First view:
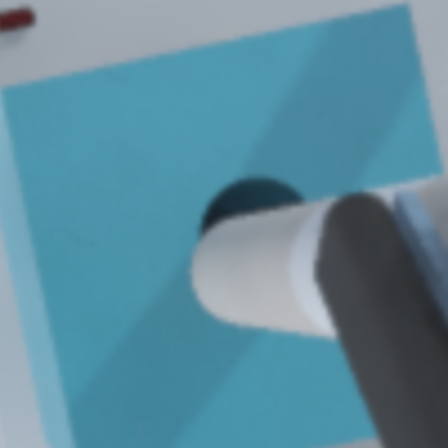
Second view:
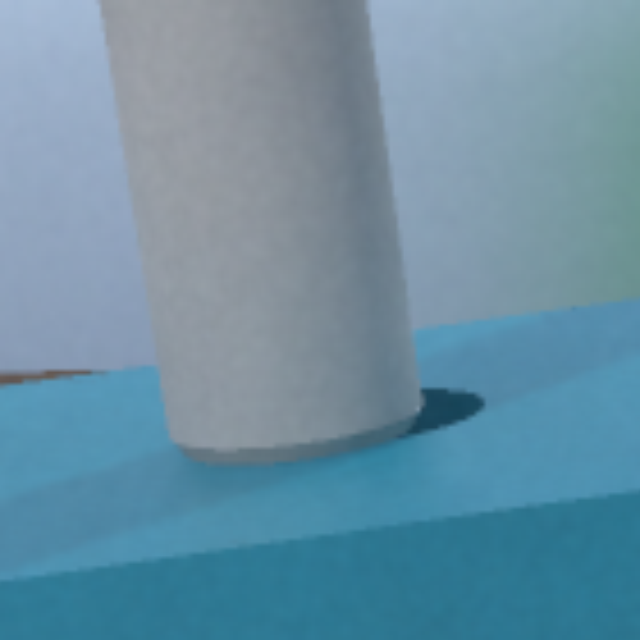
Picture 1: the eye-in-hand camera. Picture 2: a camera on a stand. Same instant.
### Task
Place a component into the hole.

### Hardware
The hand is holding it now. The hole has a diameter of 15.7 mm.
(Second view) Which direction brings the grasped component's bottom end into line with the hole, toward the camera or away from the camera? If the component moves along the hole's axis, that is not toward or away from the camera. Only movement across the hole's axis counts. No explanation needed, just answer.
away

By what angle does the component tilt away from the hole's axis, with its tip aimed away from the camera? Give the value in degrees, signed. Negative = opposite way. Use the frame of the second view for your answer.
0

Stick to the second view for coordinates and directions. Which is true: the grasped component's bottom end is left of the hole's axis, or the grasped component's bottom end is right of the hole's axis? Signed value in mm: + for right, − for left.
-2.8

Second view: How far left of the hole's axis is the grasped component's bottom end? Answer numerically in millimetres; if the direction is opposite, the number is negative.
2.8
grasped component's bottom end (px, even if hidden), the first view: [242, 270]
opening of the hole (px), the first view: [258, 236]
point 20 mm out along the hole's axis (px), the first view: [298, 230]
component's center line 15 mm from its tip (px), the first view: [271, 270]
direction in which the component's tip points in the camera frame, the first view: [0.00, -0.01, 1.00]
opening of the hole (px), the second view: [346, 419]
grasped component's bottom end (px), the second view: [298, 437]
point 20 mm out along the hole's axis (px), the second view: [293, 52]
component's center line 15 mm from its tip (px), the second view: [257, 159]
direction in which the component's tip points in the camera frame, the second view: [0.11, 0.91, 0.40]
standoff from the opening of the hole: 0.2 mm
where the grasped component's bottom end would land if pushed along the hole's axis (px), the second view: [299, 440]
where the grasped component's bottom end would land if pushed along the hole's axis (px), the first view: [242, 270]

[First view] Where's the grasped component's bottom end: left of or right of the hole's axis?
left
